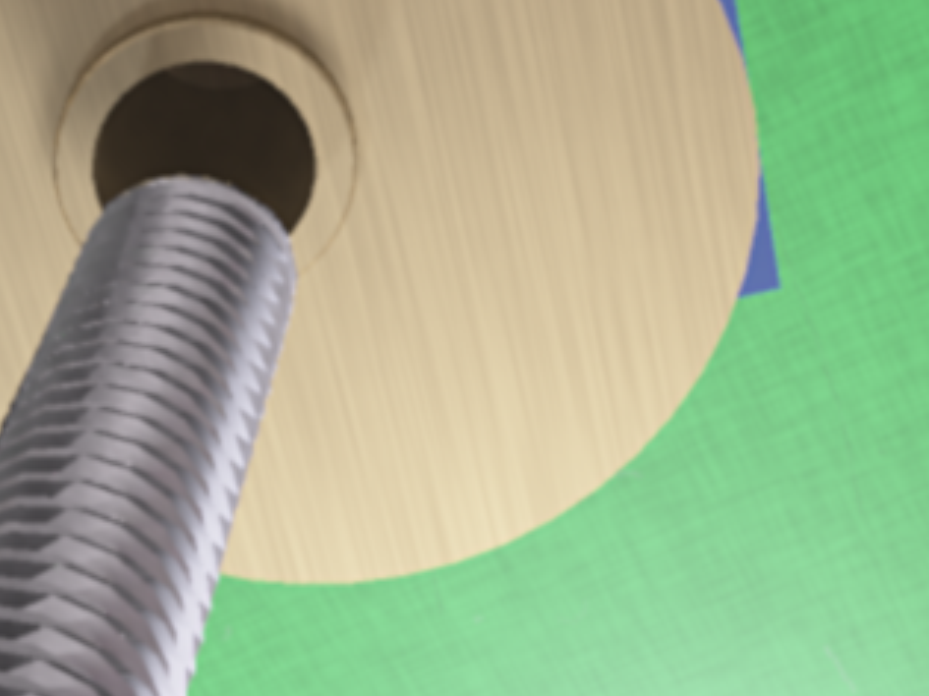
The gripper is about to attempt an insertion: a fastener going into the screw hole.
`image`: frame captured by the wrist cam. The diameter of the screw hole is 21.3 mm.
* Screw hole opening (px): (203, 169)
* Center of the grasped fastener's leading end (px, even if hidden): (191, 269)
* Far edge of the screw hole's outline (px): (191, 272)
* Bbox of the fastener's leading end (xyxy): [94, 179, 290, 356]
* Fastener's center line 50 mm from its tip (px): (69, 597)
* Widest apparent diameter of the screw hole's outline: 225 px
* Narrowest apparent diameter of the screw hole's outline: 211 px
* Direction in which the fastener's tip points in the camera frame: [0.25, -0.54, 0.80]
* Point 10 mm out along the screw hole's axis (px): (199, 207)
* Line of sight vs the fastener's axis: 30°
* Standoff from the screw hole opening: 12.6 mm
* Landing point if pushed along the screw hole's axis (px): (196, 219)
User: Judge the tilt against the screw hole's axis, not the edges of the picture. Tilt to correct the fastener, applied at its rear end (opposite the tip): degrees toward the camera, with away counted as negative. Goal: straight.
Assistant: 6°
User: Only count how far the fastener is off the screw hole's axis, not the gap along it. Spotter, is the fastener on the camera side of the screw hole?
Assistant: No
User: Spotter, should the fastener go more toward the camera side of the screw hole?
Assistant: Yes
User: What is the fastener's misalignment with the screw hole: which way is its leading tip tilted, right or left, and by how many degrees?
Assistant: Right, 7 degrees
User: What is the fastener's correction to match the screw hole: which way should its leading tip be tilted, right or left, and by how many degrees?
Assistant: Left, 7 degrees
